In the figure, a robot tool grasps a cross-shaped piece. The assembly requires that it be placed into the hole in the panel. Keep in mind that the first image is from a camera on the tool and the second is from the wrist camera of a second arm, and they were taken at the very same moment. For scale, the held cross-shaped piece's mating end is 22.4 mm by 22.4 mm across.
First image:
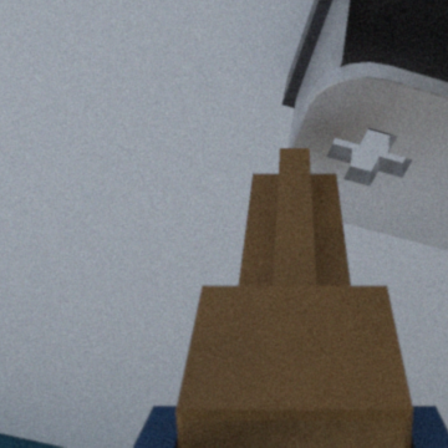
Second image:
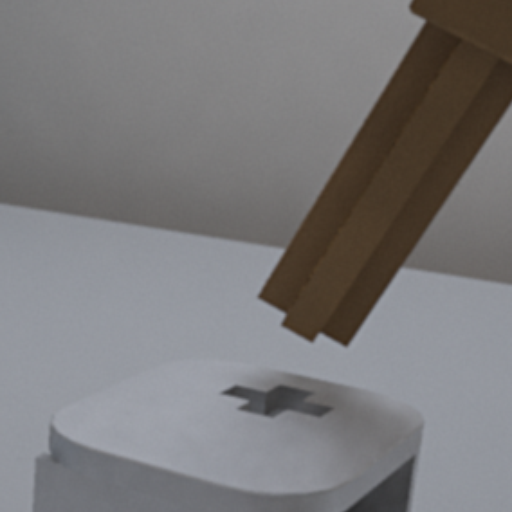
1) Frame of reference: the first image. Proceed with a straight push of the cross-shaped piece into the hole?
Not yet. Tilt the cross-shaped piece's tail end 6° to the left and 25° away from the viewer, pivoting on its tip. Twist it 16° clockwise, as seen from its tail end. Move the cross-shaped piece 19.5 mm to the right and 0.8 mm away from the viewer. Then push it straight in.
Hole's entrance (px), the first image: (369, 158)
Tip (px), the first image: (294, 186)
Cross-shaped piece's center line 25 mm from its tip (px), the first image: (294, 232)
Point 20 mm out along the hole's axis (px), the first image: (365, 214)
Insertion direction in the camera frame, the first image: [0.13, -0.72, 0.69]
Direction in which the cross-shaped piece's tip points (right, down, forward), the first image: [0.00, -0.38, 0.93]
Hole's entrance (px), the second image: (276, 400)
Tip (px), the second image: (304, 316)
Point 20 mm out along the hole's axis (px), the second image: (286, 310)
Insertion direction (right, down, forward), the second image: [-0.03, 0.96, 0.29]
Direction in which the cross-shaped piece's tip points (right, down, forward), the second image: [-0.36, 0.78, 0.52]
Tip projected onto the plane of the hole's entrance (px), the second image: (296, 377)
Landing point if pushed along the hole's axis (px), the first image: (301, 148)
